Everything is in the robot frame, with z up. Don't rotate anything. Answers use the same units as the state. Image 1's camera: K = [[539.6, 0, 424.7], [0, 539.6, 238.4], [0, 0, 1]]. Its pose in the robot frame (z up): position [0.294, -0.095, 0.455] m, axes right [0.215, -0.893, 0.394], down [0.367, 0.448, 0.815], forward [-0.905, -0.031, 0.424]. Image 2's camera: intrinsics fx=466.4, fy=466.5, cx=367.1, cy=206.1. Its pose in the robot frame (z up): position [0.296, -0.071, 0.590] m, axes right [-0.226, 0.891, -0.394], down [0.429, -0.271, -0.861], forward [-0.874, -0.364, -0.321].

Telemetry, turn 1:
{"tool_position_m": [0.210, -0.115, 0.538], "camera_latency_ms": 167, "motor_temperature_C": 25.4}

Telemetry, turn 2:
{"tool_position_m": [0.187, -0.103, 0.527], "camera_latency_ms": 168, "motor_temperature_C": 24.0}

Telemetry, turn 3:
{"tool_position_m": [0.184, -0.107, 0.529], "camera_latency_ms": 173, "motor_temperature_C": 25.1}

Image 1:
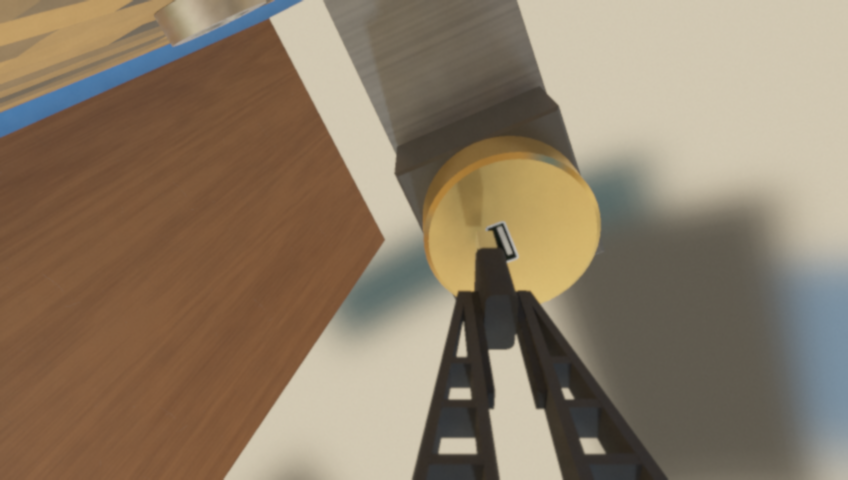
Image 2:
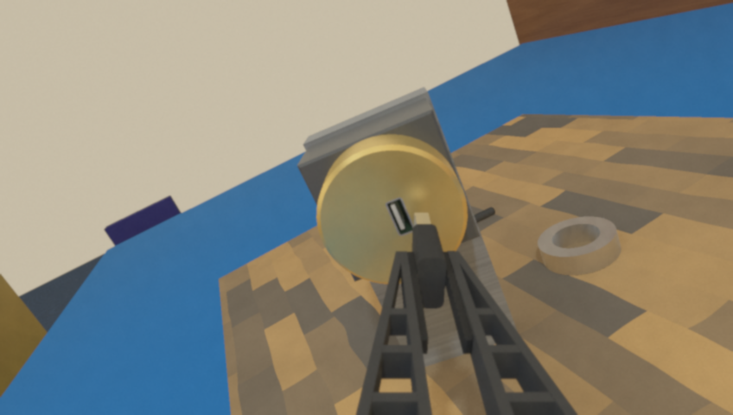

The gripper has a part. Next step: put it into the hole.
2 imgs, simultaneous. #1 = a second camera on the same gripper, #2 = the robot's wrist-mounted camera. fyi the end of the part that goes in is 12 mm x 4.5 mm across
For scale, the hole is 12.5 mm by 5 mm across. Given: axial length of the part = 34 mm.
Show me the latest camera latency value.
173 ms

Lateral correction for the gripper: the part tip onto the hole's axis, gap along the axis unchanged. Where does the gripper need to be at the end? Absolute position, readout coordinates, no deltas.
[0.185, -0.112, 0.533]

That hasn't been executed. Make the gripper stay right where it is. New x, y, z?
[0.184, -0.107, 0.529]
